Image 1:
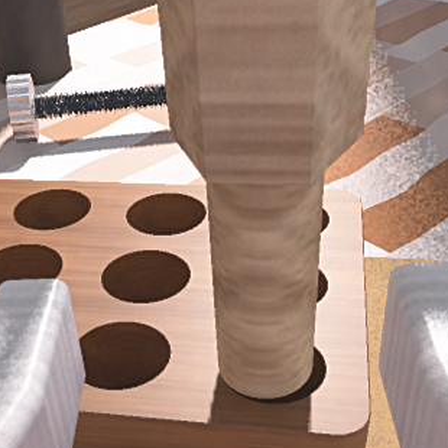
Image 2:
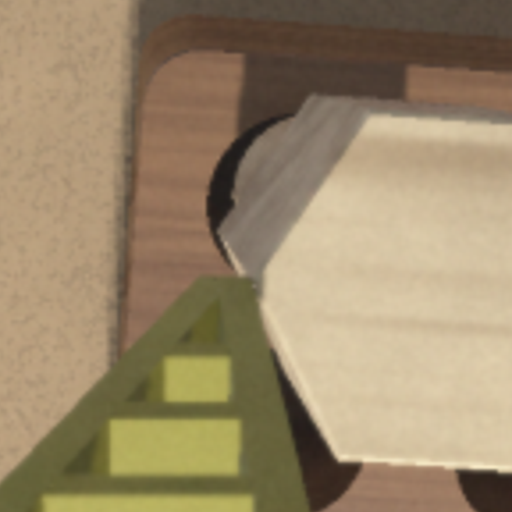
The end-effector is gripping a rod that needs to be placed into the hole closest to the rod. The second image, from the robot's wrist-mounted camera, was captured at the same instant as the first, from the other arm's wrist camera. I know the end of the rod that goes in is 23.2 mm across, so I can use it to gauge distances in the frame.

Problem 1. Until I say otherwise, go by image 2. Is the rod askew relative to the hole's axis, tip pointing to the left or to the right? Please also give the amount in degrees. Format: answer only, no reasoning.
left, 1°

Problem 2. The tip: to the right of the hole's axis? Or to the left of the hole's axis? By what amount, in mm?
right, 2 mm

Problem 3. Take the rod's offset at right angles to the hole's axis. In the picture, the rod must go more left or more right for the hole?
More left

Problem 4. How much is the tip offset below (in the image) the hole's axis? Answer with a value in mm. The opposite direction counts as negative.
-2

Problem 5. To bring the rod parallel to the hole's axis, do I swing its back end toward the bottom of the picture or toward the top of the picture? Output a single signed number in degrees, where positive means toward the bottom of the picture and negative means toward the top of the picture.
6
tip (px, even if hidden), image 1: (264, 366)
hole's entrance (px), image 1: (272, 365)
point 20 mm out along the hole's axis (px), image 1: (274, 303)
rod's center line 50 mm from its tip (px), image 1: (264, 205)
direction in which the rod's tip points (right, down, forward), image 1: [0.10, 0.72, 0.69]
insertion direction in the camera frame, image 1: [0.07, 0.78, 0.62]
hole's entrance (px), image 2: (299, 205)
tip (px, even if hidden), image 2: (313, 194)
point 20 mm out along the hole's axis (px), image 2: (311, 232)
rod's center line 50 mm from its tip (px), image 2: (360, 227)
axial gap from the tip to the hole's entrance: 1 mm
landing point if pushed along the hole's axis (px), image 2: (312, 193)
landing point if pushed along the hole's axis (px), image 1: (264, 370)
